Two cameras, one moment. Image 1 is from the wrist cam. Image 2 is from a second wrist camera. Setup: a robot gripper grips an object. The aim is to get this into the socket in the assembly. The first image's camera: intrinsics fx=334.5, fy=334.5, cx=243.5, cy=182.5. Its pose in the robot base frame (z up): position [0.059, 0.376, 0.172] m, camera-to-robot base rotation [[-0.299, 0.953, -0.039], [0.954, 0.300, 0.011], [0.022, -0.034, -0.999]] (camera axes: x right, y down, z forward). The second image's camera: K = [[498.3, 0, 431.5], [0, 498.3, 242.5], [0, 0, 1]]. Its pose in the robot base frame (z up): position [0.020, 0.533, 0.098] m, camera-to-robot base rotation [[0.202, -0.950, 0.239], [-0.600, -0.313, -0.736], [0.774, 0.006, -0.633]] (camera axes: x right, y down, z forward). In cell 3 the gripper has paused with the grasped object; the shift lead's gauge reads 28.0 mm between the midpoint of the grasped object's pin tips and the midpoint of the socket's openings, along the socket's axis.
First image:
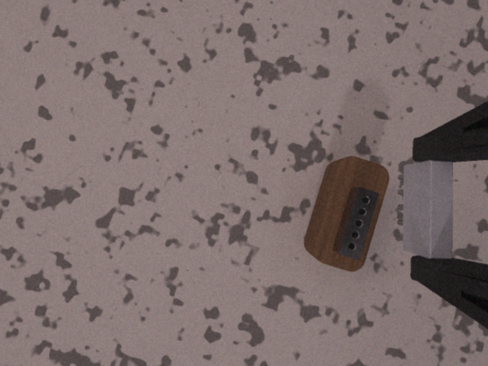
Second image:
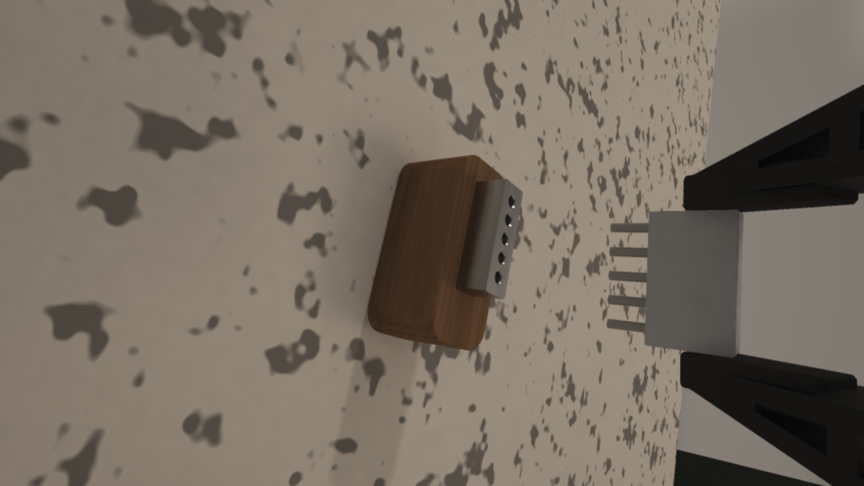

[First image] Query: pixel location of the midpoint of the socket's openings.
(358, 223)
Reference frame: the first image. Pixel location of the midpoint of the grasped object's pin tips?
(400, 207)
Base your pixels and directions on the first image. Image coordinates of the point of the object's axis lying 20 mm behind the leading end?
(434, 209)
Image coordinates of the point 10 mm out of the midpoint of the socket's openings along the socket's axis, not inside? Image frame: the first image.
(368, 225)
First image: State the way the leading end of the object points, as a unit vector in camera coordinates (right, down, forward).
[-0.01, 0.05, 1.00]
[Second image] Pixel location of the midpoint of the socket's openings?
(505, 238)
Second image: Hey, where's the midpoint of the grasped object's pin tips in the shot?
(610, 275)
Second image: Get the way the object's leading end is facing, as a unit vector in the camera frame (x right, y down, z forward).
[-0.78, -0.02, 0.62]
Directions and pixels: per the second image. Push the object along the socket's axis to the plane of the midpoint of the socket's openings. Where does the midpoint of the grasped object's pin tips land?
(496, 270)
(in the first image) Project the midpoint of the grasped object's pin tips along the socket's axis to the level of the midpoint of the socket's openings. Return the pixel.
(367, 204)
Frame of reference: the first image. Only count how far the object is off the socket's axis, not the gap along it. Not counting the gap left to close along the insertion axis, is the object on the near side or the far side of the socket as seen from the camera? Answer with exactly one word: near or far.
far
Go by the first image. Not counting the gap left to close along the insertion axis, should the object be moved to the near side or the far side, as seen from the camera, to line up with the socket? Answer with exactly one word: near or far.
near
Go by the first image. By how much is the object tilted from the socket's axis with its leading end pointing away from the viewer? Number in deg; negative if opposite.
1.0
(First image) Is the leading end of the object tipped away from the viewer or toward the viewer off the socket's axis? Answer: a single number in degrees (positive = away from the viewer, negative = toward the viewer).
1.0
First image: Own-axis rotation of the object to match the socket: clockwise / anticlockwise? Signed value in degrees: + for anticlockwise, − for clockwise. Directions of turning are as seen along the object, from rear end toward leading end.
-15.4
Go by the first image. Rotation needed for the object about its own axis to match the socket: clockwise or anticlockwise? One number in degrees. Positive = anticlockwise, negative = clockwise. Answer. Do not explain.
-15.4
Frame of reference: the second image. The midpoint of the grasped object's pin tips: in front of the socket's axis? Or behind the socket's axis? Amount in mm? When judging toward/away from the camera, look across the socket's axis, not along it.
in front, 3.7 mm
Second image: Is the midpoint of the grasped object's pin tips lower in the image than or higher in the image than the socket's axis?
lower
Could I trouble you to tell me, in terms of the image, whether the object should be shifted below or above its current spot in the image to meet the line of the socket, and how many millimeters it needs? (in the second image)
Above, 7.9 mm
